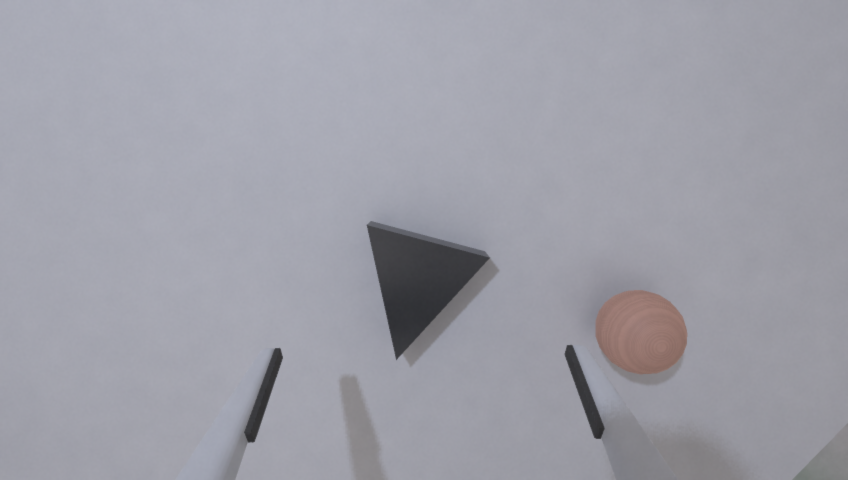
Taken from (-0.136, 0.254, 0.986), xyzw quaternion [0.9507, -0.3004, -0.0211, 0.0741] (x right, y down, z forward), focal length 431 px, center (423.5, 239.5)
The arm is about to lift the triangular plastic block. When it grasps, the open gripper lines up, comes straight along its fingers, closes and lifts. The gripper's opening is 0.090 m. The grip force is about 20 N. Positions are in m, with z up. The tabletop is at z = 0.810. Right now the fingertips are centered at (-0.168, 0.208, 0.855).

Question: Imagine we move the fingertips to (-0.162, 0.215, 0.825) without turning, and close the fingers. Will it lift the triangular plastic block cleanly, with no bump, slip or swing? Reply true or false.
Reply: false
